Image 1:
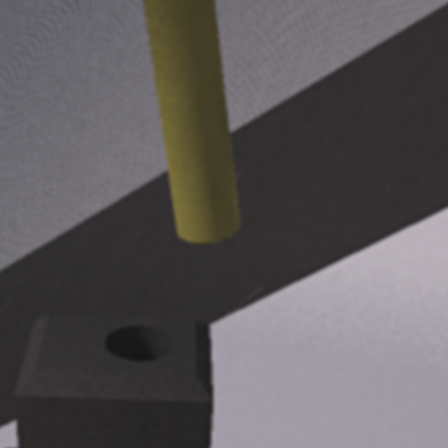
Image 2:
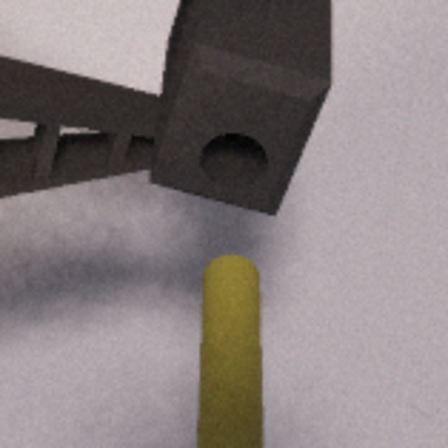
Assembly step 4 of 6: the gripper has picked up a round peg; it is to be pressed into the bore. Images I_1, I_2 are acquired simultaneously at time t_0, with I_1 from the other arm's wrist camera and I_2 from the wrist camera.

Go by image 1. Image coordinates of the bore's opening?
(140, 342)
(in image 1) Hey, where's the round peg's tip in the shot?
(209, 232)
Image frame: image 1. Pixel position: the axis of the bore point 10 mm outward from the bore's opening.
(141, 270)
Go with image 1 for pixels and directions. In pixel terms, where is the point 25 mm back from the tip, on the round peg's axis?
(181, 18)
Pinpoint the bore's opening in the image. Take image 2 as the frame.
(233, 161)
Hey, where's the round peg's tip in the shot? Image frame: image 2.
(231, 276)
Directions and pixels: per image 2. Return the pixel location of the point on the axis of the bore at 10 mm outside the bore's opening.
(230, 208)
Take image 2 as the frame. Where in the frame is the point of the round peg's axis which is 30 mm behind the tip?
(230, 415)
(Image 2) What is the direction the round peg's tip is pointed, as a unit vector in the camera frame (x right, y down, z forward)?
[-0.01, -0.62, 0.79]
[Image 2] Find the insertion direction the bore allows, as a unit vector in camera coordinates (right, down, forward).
[0.03, -0.74, 0.67]
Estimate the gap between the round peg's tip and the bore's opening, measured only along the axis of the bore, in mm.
14 mm
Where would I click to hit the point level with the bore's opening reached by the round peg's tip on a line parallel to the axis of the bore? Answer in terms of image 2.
(235, 209)
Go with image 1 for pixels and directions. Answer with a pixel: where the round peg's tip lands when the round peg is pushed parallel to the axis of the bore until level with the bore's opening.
(203, 334)
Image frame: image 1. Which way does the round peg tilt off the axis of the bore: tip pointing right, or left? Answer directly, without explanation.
Right
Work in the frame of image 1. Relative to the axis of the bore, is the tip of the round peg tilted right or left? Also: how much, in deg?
Right, 9.8°
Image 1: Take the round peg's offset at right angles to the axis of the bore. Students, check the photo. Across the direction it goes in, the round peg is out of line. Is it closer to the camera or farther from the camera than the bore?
Farther
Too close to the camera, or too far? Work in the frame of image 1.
Too far.
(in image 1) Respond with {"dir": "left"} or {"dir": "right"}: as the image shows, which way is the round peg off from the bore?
{"dir": "right"}
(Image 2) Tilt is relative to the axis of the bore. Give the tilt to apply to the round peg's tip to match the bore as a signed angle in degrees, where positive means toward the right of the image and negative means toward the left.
+1.6°
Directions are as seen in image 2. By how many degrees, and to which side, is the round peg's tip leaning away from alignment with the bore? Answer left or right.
1.6 degrees, left
